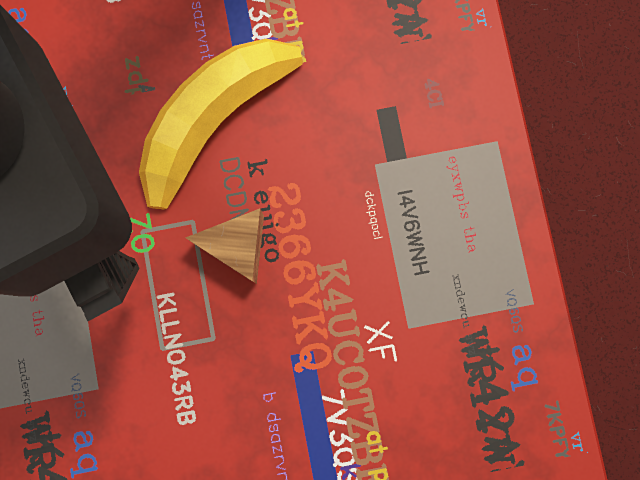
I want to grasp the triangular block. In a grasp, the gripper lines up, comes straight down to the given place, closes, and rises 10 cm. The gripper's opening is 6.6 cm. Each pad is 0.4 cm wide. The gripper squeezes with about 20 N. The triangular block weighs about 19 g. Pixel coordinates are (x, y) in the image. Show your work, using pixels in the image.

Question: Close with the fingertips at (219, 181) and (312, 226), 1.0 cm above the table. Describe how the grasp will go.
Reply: Way in: clear.
Between the pads: nothing. They close 0.5 cm to the side of it.
Answer: The fingers miss it, and close on air.
